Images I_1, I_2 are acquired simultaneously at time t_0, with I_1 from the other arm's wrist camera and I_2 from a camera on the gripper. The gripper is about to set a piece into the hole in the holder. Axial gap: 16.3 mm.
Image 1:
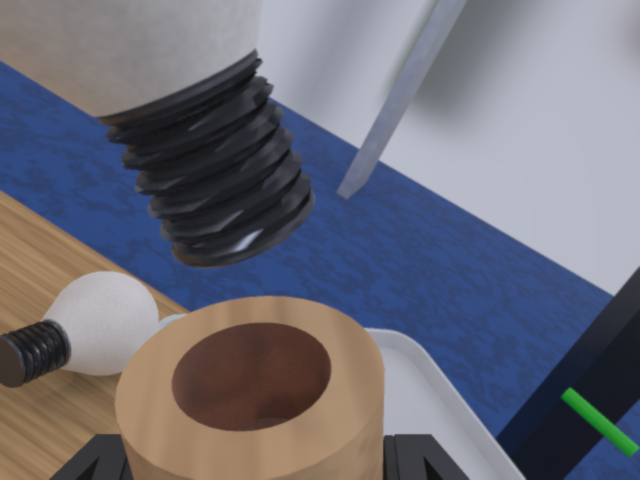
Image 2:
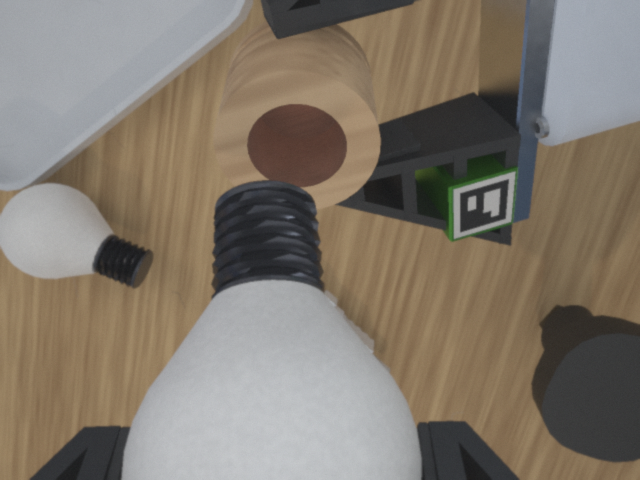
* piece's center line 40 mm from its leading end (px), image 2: (275,472)
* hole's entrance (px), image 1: (252,370)
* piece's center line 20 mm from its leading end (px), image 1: (159,45)
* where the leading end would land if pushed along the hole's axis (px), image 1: (259,343)
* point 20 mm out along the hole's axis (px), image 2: (294,221)
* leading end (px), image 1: (246,225)
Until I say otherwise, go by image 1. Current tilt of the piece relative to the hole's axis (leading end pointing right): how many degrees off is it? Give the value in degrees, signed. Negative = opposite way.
17
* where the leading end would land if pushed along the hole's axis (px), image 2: (271,150)
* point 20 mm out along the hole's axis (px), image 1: (233,213)
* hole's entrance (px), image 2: (297,148)
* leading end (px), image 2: (265,207)
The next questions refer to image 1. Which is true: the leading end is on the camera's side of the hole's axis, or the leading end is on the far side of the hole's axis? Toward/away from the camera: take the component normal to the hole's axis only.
far side
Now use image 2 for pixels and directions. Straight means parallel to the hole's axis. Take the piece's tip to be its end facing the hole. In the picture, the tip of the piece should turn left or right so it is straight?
right
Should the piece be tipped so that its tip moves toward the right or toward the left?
Its tip should move toward the right.
